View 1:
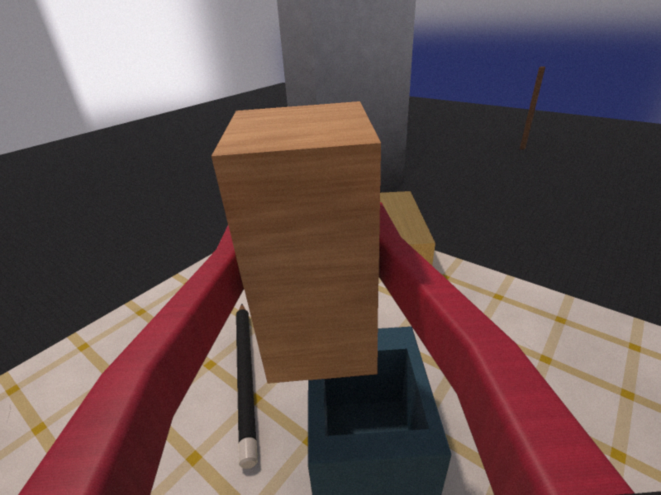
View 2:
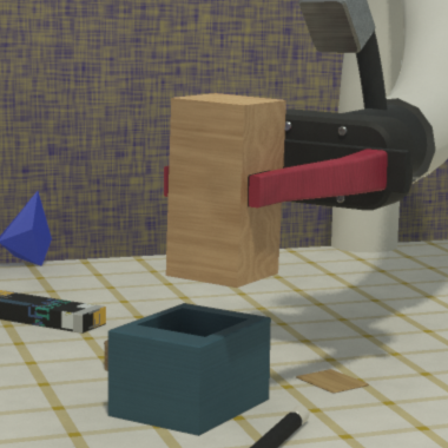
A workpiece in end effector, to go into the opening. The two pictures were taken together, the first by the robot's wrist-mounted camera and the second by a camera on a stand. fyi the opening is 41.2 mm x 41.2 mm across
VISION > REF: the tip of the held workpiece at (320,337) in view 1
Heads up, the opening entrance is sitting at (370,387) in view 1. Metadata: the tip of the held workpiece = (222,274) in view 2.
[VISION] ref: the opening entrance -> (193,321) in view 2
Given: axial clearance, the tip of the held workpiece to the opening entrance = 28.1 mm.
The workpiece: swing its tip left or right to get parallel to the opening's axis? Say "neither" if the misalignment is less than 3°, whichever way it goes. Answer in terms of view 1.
neither
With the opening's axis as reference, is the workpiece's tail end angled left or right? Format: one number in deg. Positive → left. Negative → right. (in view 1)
+1
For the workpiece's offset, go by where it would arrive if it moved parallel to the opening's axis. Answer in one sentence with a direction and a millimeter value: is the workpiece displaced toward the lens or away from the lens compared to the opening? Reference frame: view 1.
It is displaced 3.9 mm away from the lens.
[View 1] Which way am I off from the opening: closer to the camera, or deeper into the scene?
Deeper into the scene.
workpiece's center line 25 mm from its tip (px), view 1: (315,291)
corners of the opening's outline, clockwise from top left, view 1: (322,354), (407,348), (429,429), (325,436)
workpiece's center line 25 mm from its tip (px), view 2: (224,224)
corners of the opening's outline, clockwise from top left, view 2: (135,324), (182,307), (249,319), (205,337)
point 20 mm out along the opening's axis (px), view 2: (193,283)
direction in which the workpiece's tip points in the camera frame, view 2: [-0.05, 0.98, 0.17]
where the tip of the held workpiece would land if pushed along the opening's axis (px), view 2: (221,330)
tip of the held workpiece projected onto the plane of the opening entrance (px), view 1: (323,381)
